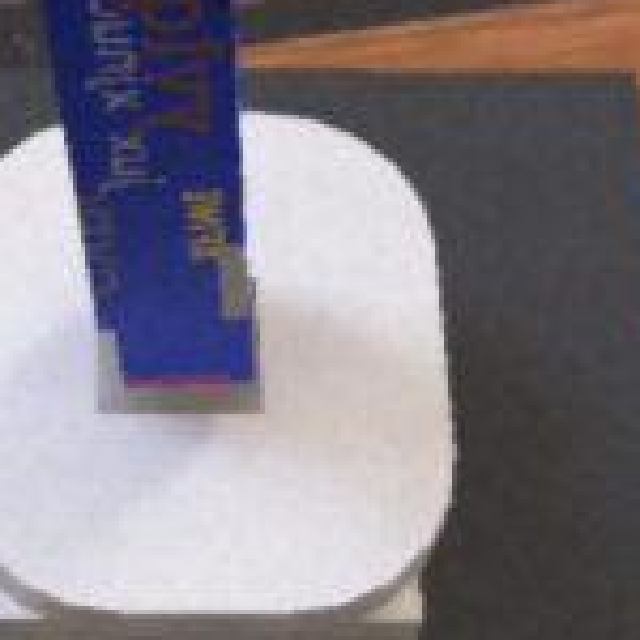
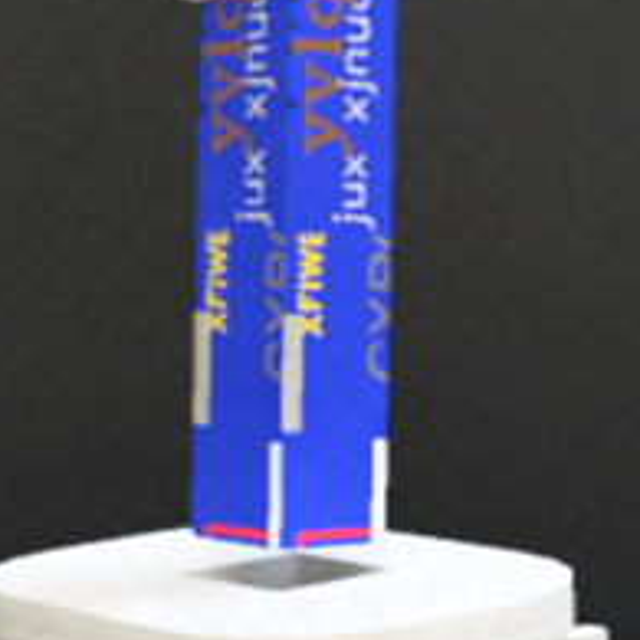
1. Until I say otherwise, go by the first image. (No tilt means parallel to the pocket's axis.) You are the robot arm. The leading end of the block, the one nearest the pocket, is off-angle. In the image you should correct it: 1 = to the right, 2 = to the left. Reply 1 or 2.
2
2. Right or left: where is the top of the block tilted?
left
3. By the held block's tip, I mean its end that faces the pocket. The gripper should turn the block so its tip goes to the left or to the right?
So the tip goes to the left.
